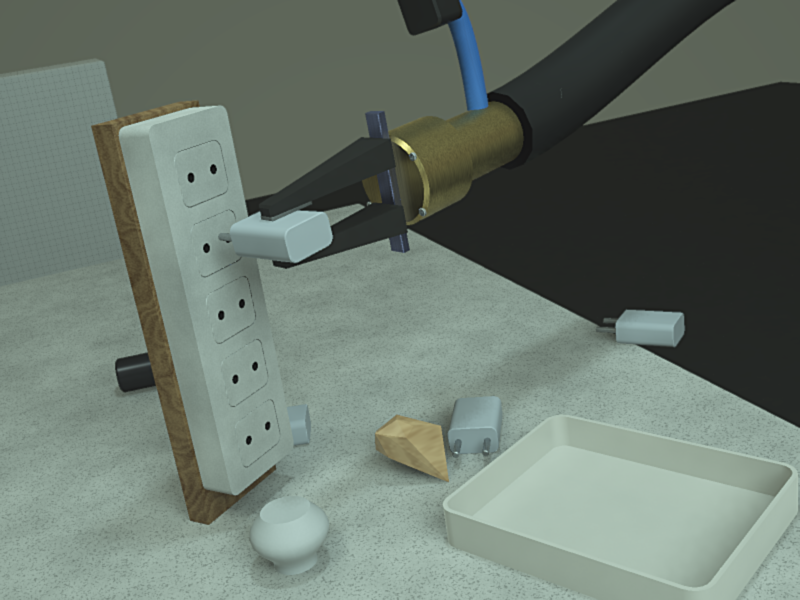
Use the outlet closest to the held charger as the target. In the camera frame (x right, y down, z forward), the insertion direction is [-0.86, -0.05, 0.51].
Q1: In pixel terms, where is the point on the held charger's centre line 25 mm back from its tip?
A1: (262, 233)
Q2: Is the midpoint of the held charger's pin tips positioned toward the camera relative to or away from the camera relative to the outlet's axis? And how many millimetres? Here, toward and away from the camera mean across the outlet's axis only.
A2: 0.9 mm away
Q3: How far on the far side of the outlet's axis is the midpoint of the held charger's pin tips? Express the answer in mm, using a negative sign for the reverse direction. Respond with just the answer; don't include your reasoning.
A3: 0.9
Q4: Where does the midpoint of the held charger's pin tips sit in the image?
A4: (233, 230)
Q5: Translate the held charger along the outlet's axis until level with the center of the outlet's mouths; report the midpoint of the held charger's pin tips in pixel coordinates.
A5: (218, 230)
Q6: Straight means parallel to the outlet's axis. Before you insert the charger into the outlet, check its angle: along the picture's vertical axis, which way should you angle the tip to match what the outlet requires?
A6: Down
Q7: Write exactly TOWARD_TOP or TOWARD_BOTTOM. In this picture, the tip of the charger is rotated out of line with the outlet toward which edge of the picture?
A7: TOWARD_TOP
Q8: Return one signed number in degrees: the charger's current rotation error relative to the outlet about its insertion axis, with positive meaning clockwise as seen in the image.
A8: -4.3
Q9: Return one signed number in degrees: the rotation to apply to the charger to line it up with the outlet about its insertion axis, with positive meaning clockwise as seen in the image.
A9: 4.3
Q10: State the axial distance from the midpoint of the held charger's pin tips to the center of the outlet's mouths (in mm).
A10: 11.1
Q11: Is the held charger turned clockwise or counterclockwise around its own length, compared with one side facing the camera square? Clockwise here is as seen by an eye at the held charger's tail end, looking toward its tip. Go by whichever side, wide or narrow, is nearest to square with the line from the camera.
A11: counterclockwise
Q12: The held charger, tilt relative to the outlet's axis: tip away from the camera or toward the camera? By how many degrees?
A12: 10.4° away
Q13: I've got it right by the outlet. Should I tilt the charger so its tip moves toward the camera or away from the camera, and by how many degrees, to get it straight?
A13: Tip toward the camera, 10.4°
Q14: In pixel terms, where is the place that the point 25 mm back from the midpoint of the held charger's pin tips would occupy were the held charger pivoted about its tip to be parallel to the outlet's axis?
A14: (267, 230)
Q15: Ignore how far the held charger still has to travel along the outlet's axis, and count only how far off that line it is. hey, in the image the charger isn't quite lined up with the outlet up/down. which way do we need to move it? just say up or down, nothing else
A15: down
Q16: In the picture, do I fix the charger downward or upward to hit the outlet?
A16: Fix it downward in the picture.
